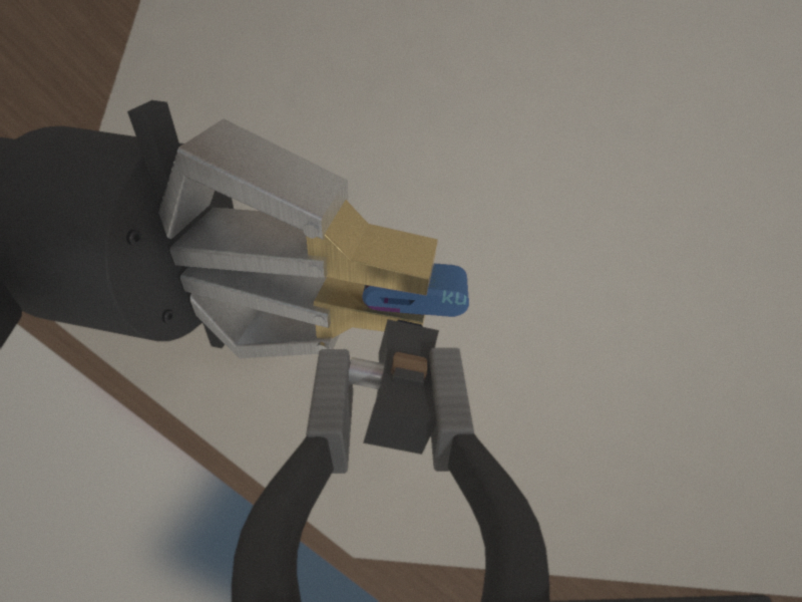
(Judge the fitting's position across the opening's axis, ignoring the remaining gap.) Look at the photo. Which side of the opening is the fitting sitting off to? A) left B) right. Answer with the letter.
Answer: B

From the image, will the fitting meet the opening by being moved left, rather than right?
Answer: Yes

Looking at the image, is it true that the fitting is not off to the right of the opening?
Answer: No

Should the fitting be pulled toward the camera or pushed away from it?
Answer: pulled

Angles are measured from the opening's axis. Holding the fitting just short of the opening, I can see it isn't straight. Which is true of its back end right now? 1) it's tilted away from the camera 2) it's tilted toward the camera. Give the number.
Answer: 2

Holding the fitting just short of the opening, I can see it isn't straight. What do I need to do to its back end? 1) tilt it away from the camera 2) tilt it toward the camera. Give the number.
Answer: 1

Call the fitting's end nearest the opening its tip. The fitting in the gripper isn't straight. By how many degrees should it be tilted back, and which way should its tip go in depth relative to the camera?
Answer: 1.9°, tip toward the camera

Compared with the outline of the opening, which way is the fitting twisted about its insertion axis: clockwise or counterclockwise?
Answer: It's twisted clockwise.

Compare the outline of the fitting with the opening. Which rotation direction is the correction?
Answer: Counterclockwise

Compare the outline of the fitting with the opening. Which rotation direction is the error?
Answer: Clockwise
